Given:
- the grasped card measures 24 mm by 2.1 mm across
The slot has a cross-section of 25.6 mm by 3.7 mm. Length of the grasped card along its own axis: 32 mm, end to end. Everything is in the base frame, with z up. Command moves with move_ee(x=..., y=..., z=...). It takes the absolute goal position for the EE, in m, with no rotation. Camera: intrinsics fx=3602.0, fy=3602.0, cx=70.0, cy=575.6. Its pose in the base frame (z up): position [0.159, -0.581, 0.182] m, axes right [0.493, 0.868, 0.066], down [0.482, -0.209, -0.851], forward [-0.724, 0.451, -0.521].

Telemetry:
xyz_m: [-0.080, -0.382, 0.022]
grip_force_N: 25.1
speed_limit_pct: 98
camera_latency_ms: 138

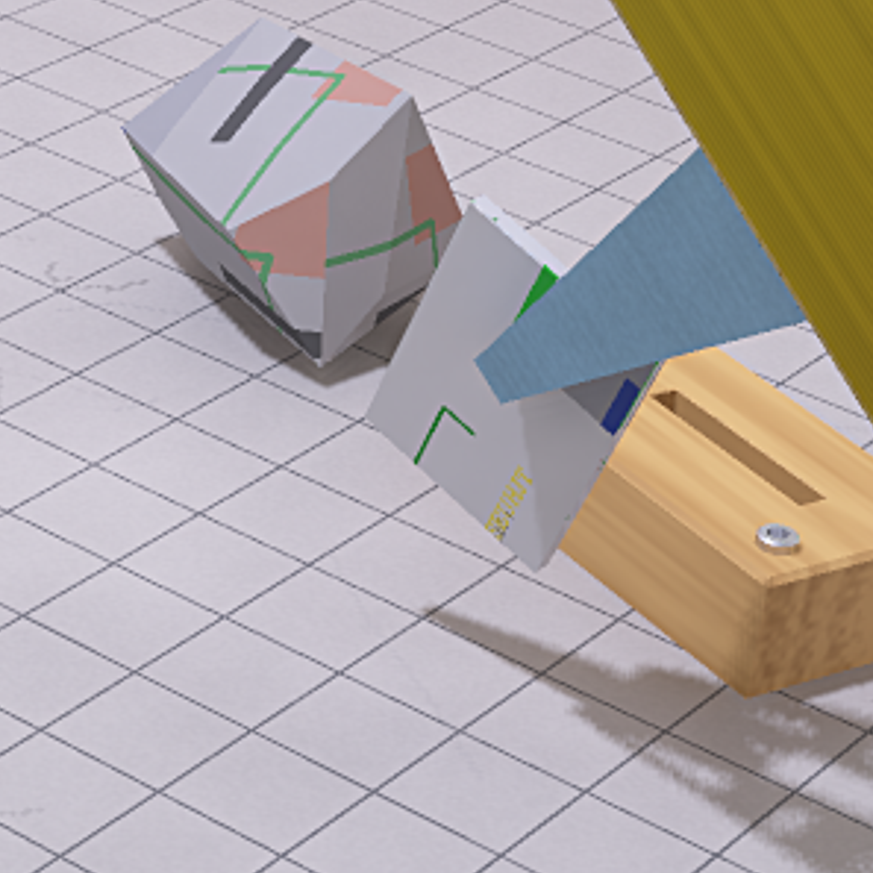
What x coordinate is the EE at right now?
-0.080 m
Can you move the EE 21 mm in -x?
move_ee(x=-0.101, y=-0.382, z=0.022)
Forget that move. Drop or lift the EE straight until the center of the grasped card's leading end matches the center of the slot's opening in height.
move_ee(x=-0.080, y=-0.382, z=0.018)
